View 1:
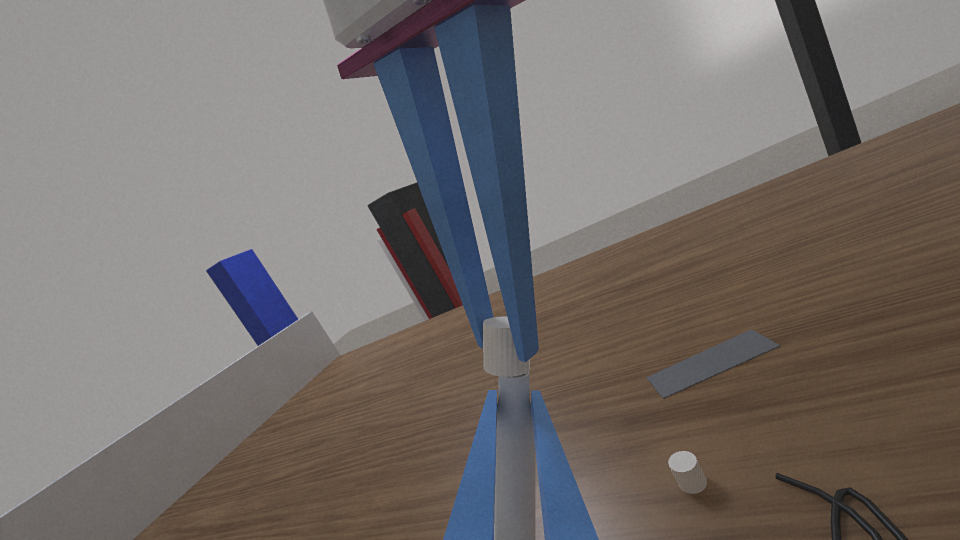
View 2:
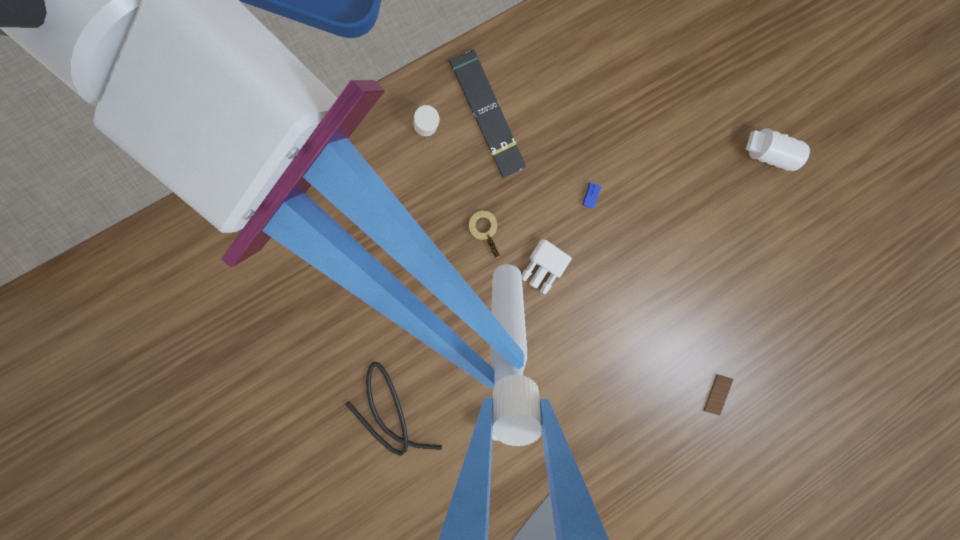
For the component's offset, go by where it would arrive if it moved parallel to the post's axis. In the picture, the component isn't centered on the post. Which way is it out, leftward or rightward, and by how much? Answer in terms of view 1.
Leftward, 3.1 mm
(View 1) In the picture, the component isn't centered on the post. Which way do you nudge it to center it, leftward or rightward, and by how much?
Rightward, 3.1 mm
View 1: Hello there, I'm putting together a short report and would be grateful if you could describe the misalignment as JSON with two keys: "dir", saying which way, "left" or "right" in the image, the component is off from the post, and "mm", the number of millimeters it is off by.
{"dir": "left", "mm": 3.1}
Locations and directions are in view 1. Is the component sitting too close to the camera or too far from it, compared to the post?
Too far
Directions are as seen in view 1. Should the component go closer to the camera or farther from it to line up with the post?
Closer
